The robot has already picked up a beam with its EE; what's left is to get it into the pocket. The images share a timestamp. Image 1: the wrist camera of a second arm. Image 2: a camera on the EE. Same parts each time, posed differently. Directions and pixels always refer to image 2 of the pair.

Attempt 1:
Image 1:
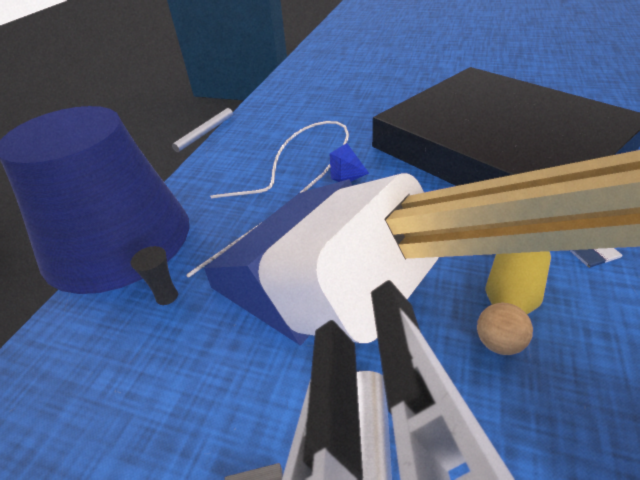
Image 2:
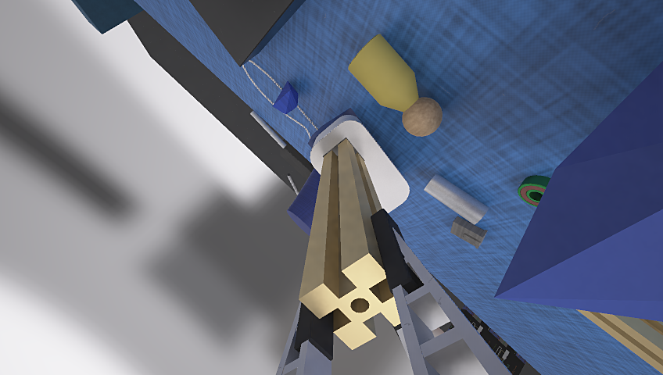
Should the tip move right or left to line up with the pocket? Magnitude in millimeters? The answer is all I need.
Left, 0.2 mm
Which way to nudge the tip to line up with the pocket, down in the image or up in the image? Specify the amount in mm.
0.0 mm
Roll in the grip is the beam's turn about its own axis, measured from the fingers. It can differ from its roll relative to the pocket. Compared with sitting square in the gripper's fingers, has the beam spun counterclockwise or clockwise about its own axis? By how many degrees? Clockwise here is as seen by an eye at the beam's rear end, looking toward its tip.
0°
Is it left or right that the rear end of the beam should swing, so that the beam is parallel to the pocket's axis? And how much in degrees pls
0°
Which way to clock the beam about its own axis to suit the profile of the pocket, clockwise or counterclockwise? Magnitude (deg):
0°
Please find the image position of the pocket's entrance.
(343, 158)
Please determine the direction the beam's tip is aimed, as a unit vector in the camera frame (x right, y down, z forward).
[0.04, -0.36, 0.93]
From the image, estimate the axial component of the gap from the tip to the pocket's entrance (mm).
0.2 mm

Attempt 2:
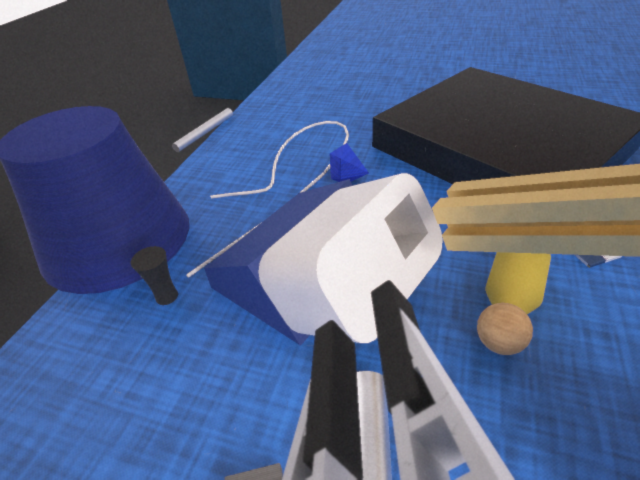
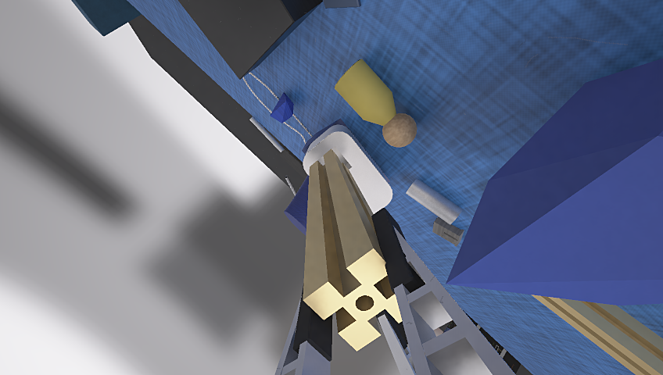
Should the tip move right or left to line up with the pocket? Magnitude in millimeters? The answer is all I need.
Right, 2.5 mm
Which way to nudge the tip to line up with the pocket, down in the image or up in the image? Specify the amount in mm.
Down, 3.0 mm
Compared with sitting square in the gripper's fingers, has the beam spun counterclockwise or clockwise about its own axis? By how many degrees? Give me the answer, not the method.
0°
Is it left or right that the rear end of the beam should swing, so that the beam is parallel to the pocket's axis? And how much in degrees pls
Left, 5°
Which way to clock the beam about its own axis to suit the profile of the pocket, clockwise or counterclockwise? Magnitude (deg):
0°
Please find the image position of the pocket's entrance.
(333, 165)
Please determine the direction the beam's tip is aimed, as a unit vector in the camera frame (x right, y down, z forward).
[-0.04, -0.30, 0.95]
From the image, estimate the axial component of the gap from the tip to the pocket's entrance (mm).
19.9 mm

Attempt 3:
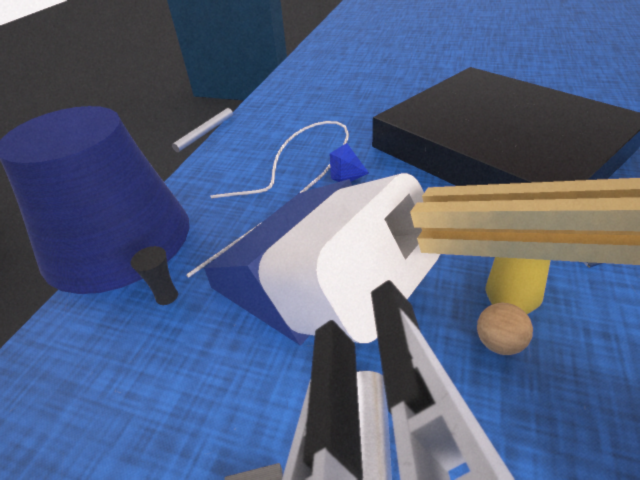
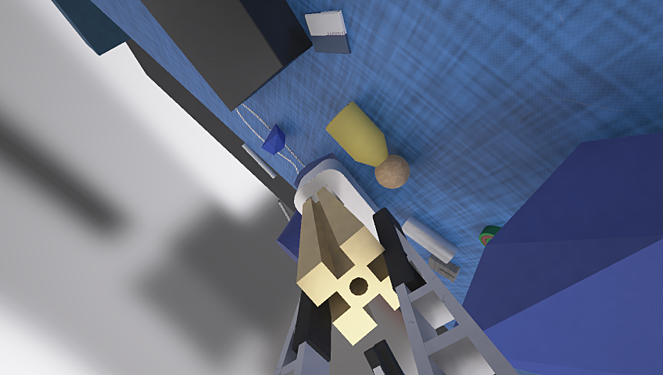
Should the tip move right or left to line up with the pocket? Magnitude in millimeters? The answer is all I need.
Right, 2.0 mm
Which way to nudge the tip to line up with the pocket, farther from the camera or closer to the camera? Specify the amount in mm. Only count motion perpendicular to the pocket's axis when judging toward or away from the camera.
Farther, 0.7 mm
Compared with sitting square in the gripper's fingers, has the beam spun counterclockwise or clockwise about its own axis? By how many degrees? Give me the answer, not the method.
Counterclockwise, 1°
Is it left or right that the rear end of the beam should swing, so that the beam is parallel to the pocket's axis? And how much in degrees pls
Left, 4°
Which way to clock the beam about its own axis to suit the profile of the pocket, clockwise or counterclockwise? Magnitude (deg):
0°
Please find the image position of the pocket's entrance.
(325, 202)
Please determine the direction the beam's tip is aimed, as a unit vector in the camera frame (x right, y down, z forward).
[-0.06, -0.08, 0.99]
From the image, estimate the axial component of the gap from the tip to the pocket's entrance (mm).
8.6 mm
